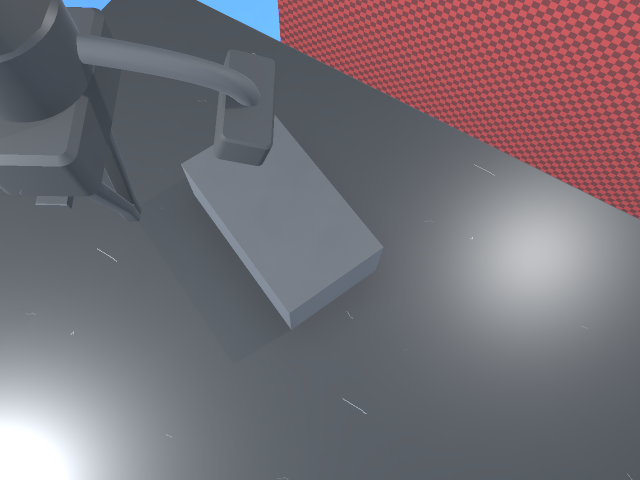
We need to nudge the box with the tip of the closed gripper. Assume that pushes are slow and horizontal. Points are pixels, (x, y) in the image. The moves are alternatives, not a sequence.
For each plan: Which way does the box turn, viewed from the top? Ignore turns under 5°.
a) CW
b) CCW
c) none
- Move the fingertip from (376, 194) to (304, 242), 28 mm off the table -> a
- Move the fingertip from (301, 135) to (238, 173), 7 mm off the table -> b
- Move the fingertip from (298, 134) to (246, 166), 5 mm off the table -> b
